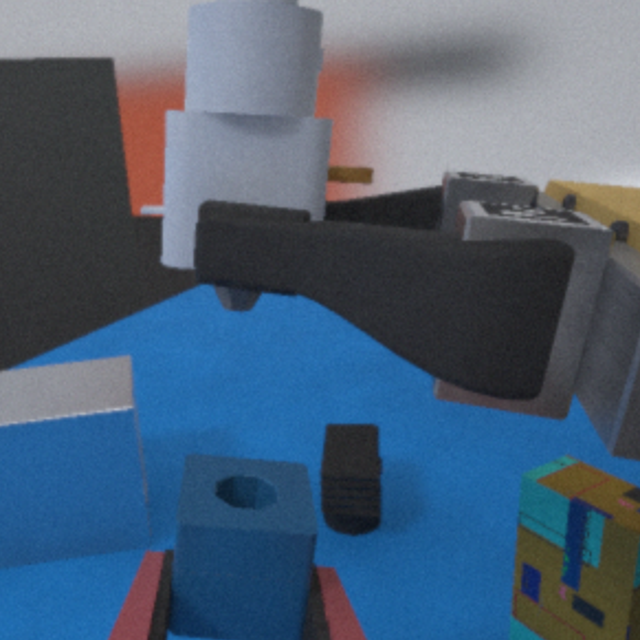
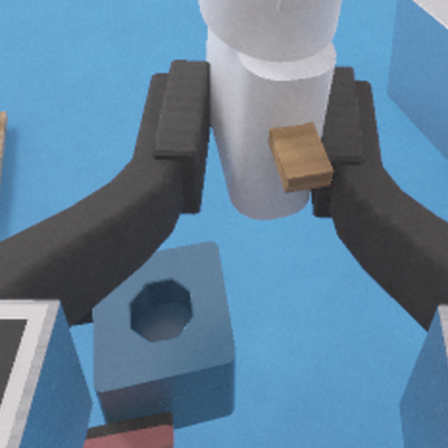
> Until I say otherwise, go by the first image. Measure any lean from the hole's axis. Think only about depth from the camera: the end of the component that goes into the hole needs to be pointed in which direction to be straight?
Away from the camera

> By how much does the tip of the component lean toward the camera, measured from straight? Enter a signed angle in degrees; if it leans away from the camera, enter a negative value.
2.7°

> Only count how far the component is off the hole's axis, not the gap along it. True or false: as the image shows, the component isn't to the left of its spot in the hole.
False

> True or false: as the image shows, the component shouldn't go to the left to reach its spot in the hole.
True

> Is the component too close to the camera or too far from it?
Too far

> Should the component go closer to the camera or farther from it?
Closer

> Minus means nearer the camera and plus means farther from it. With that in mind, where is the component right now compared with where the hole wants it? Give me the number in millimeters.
+17.2 mm
